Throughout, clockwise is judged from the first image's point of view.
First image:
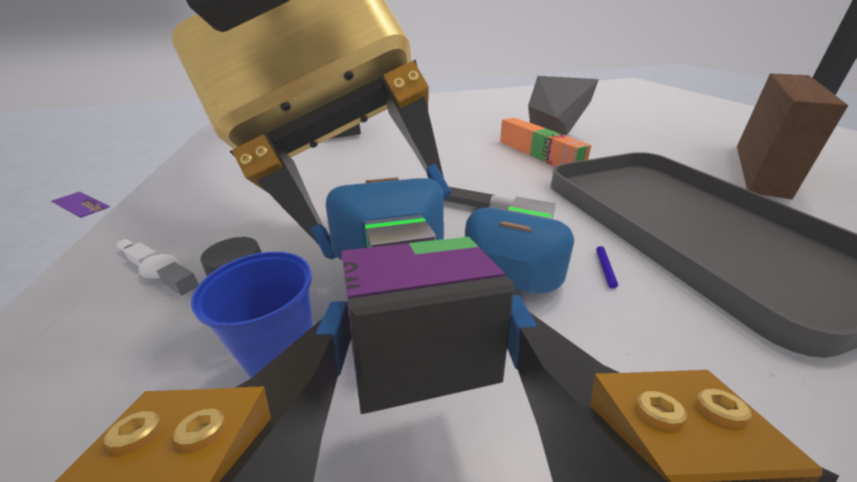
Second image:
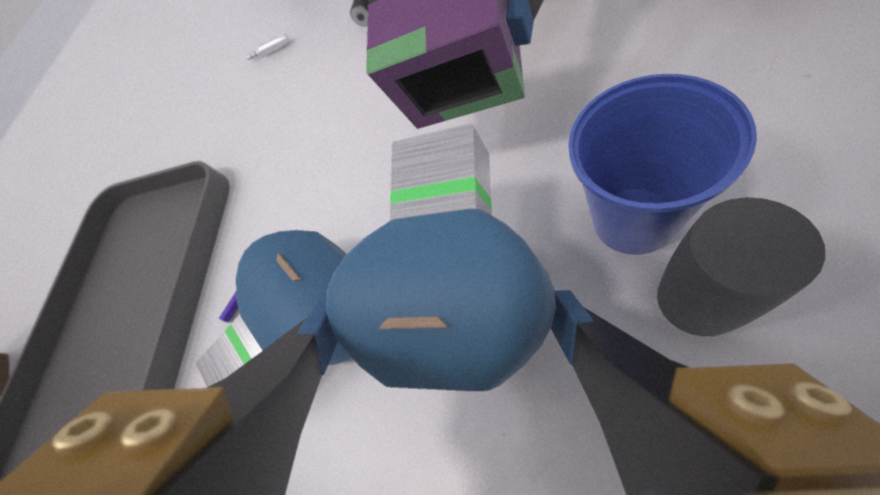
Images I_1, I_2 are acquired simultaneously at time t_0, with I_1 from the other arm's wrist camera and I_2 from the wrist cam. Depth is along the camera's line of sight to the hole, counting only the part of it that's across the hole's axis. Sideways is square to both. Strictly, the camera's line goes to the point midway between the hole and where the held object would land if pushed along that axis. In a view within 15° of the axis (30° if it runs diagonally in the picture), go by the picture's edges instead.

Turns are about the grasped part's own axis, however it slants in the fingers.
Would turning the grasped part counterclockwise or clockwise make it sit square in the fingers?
Counterclockwise
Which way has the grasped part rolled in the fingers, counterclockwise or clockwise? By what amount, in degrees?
Clockwise, 22°
